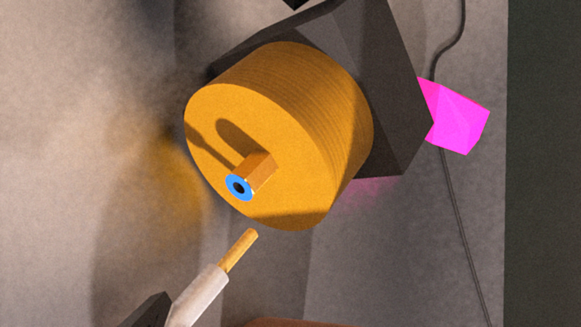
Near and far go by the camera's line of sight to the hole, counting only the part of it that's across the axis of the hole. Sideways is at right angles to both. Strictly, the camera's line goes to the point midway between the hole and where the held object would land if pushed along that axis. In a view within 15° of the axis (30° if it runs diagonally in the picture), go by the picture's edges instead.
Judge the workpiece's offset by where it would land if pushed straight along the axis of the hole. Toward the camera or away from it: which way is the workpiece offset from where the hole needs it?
Away
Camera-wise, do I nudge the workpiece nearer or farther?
nearer
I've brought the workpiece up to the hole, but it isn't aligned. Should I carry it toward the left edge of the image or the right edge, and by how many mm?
The left edge, 12.4 mm
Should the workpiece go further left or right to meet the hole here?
left
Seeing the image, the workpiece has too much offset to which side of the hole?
The right
